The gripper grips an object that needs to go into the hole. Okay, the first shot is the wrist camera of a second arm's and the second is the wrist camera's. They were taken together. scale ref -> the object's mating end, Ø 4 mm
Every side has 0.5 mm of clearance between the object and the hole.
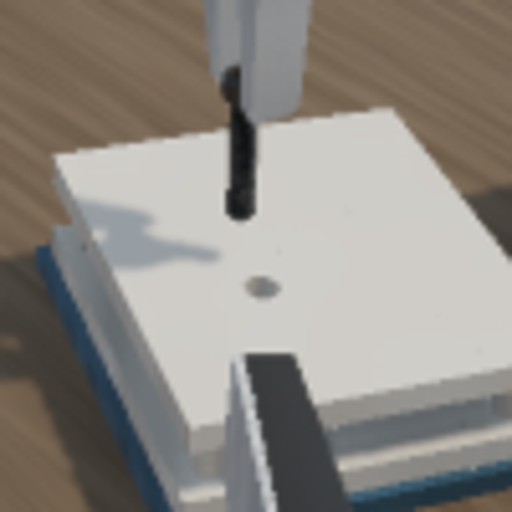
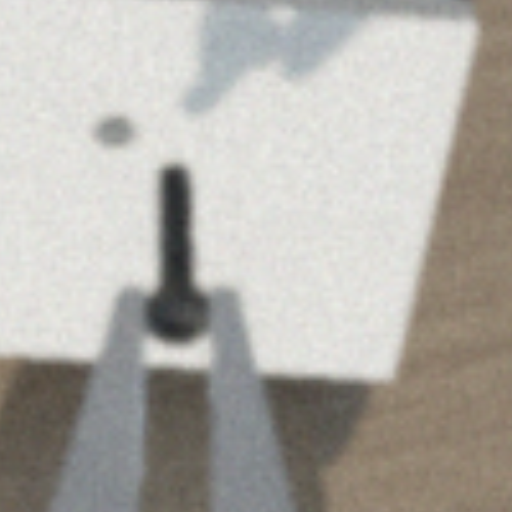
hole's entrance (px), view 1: [261, 287]
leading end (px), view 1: [240, 214]
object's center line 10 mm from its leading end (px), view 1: [243, 150]
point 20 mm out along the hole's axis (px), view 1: [275, 163]
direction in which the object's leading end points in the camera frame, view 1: [0.03, 0.75, 0.67]
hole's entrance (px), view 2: [115, 131]
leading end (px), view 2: [174, 174]
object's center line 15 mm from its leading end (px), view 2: [177, 276]
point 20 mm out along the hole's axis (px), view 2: [104, 264]
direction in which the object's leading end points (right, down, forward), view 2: [-0.04, -0.48, 0.87]
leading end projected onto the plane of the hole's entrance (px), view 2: [175, 127]
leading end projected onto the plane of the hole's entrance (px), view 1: [235, 260]
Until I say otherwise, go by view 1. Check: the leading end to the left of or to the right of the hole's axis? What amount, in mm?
3.9 mm left
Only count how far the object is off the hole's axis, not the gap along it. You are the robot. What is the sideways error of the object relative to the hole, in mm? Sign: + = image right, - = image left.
-3.9 mm
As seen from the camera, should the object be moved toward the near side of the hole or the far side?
near
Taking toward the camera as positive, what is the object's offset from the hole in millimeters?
-5.4 mm
